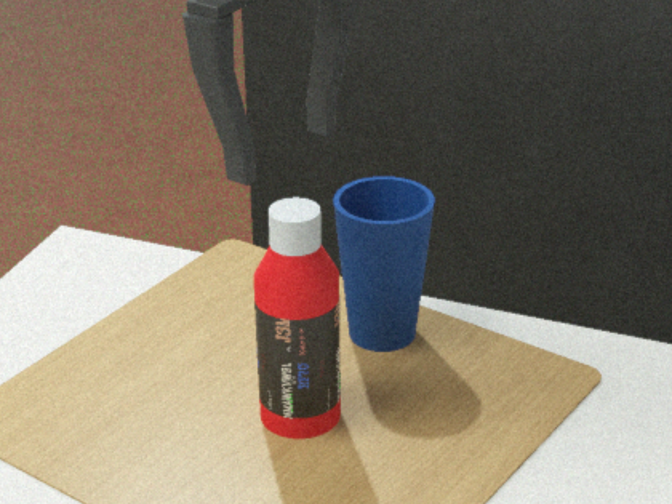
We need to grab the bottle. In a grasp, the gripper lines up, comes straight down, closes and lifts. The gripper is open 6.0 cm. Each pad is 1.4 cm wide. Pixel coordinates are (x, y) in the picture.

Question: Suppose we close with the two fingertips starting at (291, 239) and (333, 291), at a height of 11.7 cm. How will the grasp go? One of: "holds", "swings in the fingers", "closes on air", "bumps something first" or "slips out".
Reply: bumps something first
